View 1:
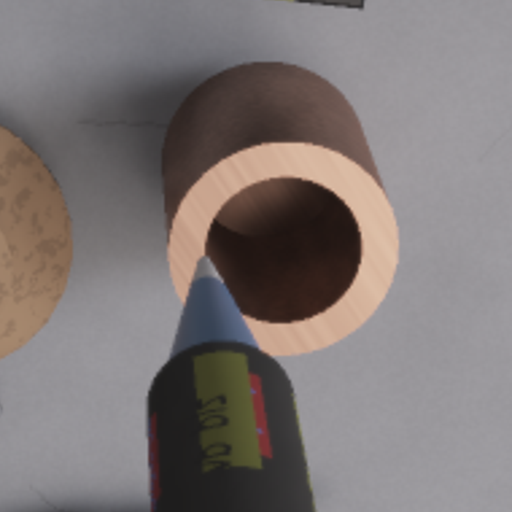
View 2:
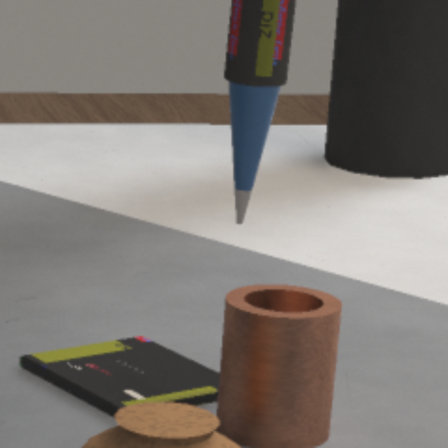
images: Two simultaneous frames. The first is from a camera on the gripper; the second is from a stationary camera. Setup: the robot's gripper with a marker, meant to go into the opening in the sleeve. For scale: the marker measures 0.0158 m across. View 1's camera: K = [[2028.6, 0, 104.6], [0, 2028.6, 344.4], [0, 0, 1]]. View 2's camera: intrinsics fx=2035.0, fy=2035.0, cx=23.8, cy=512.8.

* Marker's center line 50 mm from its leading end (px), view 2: (260, 28)
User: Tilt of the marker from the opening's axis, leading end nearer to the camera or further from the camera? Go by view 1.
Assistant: Nearer
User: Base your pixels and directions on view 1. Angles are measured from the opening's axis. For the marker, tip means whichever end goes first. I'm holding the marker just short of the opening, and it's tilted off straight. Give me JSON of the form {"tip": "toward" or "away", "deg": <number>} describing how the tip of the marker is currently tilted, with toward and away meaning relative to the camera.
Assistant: {"tip": "toward", "deg": 2}
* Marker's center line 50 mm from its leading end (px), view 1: (227, 467)
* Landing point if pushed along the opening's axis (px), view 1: (196, 202)
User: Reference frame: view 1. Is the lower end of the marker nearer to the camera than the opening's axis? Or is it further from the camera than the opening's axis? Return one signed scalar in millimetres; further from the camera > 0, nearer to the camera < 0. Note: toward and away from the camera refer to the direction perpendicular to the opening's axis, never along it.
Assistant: -8.9
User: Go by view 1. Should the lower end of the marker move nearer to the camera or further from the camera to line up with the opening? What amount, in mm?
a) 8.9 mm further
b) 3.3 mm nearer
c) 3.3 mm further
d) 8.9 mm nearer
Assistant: a
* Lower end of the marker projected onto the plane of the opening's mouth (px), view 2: (233, 301)
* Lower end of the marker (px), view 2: (239, 223)
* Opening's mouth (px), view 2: (283, 300)
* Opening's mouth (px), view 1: (283, 251)
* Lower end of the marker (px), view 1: (204, 262)
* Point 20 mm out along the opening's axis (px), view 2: (290, 226)
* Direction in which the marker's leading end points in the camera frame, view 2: [-0.06, 0.91, 0.41]
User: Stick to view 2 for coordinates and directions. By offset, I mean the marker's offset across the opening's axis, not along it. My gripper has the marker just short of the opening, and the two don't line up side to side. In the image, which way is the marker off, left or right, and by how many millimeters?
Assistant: Left, 13.0 mm
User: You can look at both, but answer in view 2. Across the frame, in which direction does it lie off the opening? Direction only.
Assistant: left
